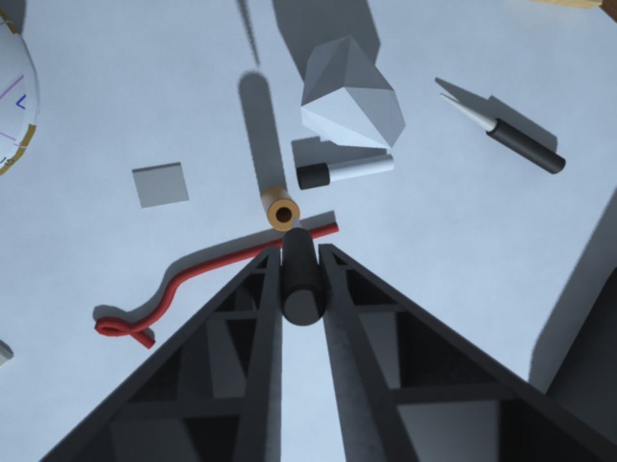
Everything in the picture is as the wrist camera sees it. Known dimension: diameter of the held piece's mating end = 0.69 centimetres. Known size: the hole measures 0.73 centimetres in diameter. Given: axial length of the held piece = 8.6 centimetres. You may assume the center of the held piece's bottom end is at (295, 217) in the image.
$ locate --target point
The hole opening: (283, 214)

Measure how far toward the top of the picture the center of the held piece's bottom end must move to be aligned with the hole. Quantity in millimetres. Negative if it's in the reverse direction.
-0.3
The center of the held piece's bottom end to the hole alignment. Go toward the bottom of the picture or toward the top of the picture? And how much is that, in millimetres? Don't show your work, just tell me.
Down, 0.3 mm
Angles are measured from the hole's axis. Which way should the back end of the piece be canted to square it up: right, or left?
It should be canted right.
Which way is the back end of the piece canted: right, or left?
It's canted left.
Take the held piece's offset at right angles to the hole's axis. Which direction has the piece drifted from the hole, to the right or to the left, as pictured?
It has drifted to the right.
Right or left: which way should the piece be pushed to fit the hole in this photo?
It should be pushed to the left.
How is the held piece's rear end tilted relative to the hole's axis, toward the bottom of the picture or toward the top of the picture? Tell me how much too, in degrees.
Down, 0.4°
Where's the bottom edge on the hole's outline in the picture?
(284, 222)
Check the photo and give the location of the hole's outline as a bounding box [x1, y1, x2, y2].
[275, 206, 292, 222]
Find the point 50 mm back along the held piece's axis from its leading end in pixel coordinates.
(298, 255)
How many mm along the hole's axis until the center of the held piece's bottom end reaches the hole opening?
Hard to tell from nearly end-on: about 0 to 16 mm. A look from the side would help.
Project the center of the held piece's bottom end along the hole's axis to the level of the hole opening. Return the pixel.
(293, 214)
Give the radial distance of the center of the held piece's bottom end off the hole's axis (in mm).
4.2 mm
